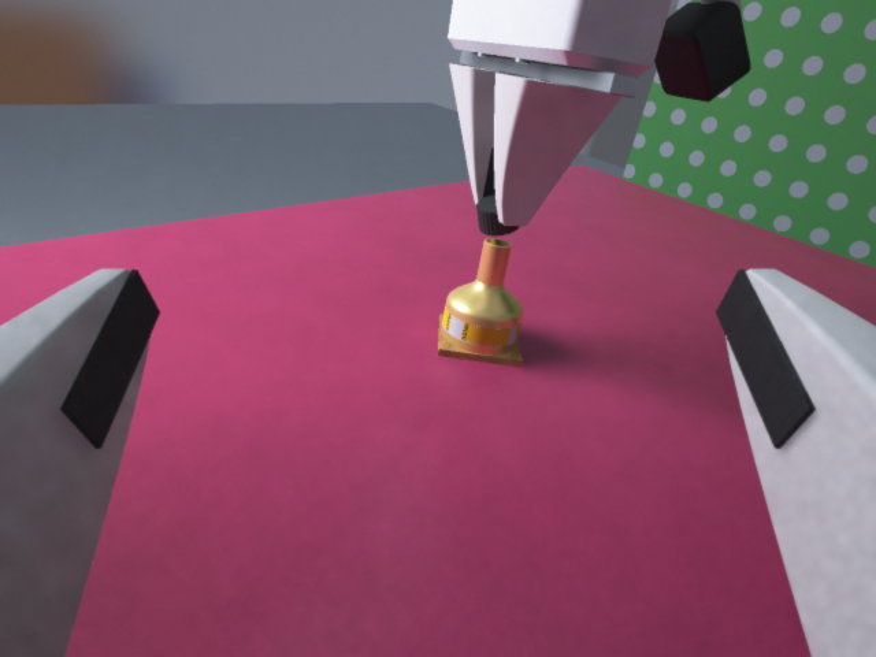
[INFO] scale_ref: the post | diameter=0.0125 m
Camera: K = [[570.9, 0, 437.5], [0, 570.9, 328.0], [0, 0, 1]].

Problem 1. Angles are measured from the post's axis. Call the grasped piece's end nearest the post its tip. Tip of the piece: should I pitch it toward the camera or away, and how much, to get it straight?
Toward, 14°
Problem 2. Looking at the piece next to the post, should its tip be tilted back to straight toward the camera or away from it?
Its tip should be tilted back toward the camera.
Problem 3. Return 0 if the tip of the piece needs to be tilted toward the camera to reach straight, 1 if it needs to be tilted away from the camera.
0
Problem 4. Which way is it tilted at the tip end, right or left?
right
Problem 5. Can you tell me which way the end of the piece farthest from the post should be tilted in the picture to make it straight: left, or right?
Right
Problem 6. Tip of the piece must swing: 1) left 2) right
1
